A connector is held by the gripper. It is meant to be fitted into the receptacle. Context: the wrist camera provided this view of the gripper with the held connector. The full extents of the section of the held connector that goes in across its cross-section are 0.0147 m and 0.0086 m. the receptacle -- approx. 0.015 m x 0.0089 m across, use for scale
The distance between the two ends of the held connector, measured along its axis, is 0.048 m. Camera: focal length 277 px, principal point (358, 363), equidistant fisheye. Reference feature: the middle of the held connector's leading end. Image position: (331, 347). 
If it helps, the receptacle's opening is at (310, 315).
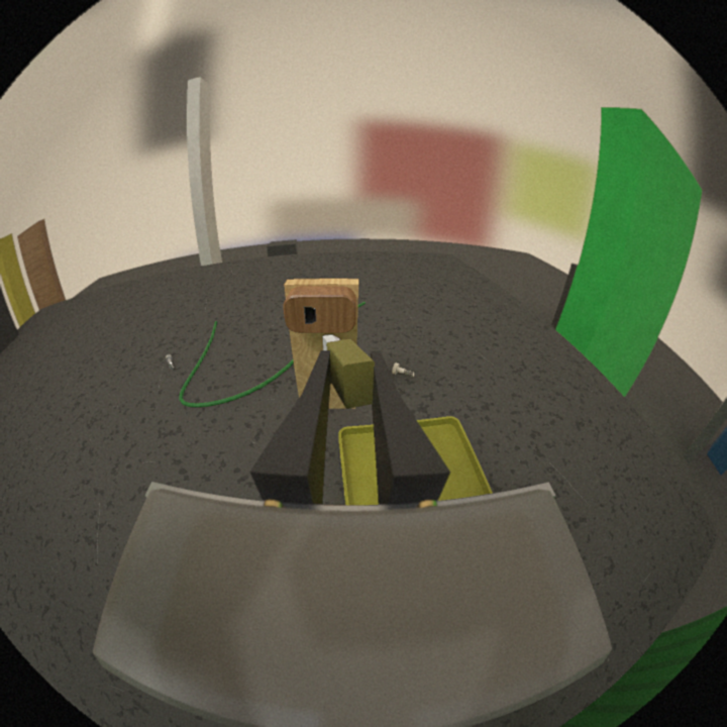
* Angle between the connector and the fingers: 19.7°
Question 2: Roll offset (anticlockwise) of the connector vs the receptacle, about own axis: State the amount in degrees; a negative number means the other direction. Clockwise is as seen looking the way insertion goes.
-0.2
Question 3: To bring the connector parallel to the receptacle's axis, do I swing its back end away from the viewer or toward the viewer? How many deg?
Away, 18.2°
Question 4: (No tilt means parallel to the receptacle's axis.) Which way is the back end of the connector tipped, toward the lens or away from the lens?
Toward the lens
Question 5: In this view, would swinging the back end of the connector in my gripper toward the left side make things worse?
No
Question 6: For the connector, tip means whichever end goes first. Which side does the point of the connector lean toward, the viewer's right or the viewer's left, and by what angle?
The viewer's left, 14.2°
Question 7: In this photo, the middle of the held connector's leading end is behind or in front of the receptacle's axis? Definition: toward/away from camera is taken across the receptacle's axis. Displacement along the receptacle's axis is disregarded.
In front
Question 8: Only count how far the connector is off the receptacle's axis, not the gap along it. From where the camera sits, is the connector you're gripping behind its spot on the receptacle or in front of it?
In front
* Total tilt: 22.9°
